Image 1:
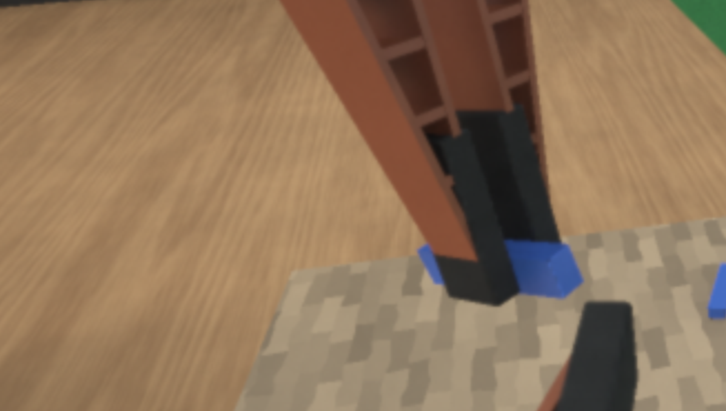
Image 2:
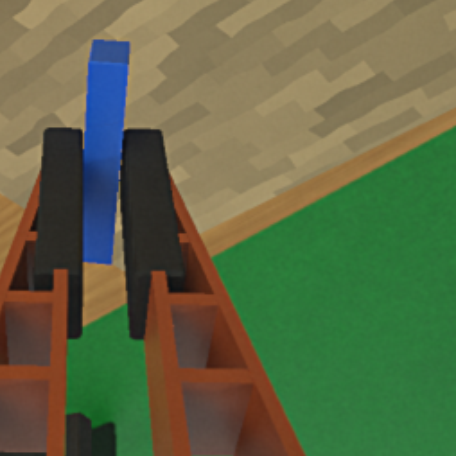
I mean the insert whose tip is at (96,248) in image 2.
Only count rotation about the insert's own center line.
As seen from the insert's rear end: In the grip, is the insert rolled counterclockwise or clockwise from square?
clockwise
